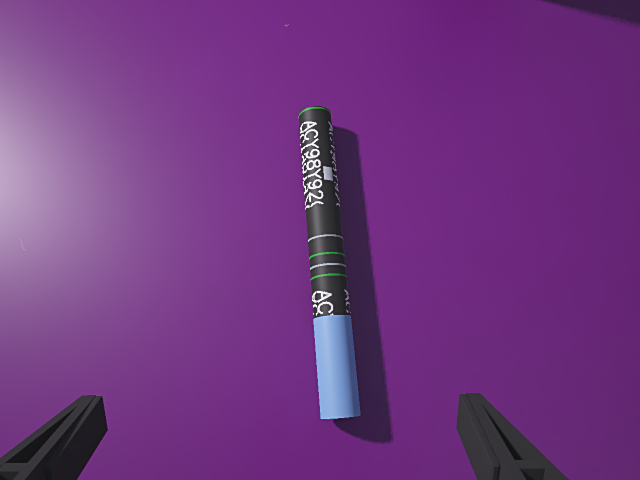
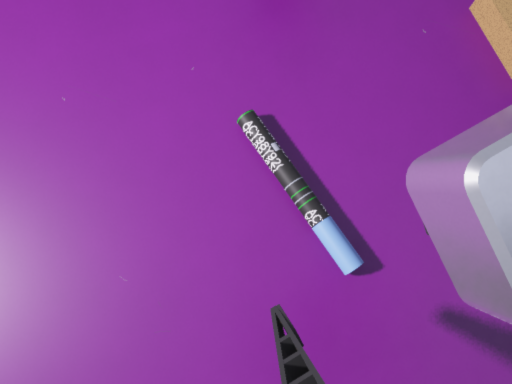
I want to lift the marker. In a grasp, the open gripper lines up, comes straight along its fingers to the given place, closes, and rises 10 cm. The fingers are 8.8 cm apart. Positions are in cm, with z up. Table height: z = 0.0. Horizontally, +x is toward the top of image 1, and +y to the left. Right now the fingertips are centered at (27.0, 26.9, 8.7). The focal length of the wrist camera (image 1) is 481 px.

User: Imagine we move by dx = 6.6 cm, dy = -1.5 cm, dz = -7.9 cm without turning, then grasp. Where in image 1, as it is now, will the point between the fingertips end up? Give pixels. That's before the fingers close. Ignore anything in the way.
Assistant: (333, 249)

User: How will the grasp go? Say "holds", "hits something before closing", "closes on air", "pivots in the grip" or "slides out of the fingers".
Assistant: holds

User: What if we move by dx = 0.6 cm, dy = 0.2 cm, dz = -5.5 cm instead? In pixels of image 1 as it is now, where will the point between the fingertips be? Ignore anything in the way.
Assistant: (289, 387)

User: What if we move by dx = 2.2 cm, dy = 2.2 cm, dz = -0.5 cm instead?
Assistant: (204, 326)

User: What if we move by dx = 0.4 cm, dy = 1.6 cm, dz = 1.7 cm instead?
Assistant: (200, 395)

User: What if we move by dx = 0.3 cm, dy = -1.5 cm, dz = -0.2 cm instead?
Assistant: (342, 399)

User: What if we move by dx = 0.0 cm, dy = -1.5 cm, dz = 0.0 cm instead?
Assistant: (342, 411)

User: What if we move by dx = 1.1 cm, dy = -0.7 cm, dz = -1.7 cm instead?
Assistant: (309, 370)

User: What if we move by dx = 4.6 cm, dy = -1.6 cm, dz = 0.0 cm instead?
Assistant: (343, 237)
